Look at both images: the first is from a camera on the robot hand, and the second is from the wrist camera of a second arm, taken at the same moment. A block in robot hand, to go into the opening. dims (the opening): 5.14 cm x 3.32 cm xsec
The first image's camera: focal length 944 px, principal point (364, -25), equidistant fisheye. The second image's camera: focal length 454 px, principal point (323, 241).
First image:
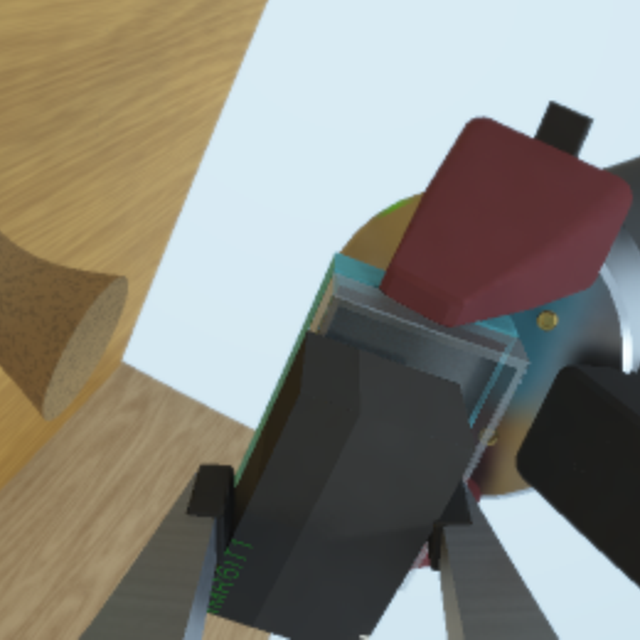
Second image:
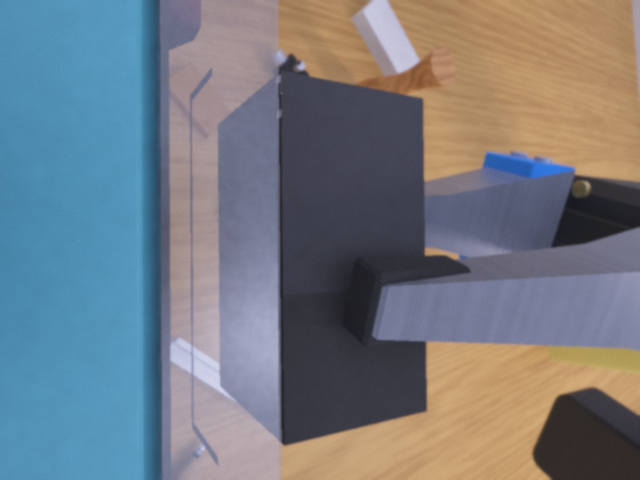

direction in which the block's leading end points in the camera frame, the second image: [-0.87, 0.00, -0.49]

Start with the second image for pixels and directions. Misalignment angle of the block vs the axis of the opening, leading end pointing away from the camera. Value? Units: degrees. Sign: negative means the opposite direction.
0

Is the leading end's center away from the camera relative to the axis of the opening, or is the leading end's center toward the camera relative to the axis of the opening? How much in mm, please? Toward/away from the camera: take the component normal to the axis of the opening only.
away, 7 mm

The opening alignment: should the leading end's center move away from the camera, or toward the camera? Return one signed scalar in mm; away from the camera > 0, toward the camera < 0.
-7
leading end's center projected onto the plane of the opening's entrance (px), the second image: (209, 256)
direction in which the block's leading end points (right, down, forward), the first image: [-0.01, -0.04, 1.00]
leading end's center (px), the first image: (332, 464)
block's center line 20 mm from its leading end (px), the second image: (359, 253)
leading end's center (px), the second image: (245, 256)
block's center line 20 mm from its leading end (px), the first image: (330, 530)
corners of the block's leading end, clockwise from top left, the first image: (307, 329), (459, 383), (355, 578), (214, 532)

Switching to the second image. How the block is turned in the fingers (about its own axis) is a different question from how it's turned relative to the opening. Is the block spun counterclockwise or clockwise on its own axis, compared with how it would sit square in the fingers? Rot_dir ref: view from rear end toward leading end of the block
clockwise
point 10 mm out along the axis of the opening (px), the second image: (294, 262)
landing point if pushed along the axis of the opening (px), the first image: (333, 449)
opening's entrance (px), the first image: (371, 457)
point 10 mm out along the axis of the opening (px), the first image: (372, 487)
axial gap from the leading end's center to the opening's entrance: 5 mm

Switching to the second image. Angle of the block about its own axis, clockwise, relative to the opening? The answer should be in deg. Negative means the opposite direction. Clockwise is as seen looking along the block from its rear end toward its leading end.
0
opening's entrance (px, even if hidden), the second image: (223, 264)
